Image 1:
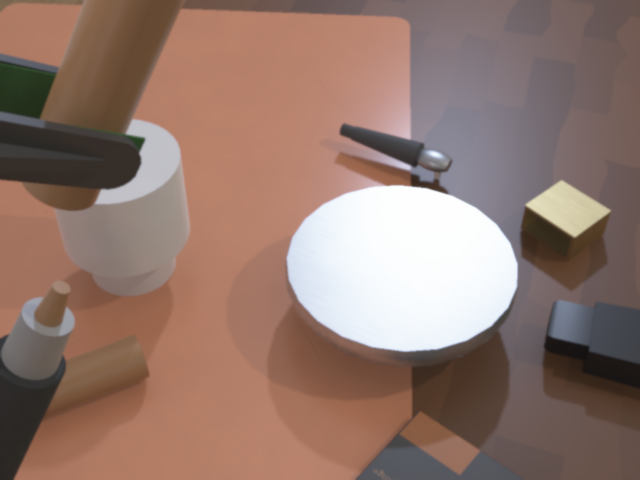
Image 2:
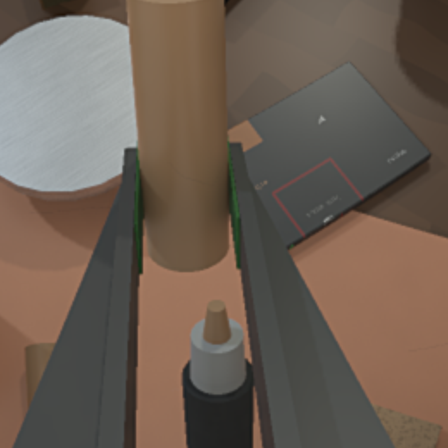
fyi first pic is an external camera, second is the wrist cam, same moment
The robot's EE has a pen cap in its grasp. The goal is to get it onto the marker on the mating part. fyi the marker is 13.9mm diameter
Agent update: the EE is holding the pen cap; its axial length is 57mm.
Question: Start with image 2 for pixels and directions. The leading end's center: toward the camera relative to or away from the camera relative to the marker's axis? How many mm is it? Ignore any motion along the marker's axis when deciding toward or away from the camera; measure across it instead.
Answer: toward, 7.4 mm
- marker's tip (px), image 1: (61, 287)
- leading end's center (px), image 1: (59, 185)
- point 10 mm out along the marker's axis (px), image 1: (75, 256)
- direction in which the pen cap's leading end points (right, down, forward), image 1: [-0.46, 0.72, 0.52]
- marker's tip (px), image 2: (216, 305)
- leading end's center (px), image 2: (188, 246)
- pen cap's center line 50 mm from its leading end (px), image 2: (176, 23)
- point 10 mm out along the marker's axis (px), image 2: (215, 274)
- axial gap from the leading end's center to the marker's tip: 24.9 mm
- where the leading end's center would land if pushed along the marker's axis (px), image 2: (192, 329)
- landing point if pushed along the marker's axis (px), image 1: (25, 267)
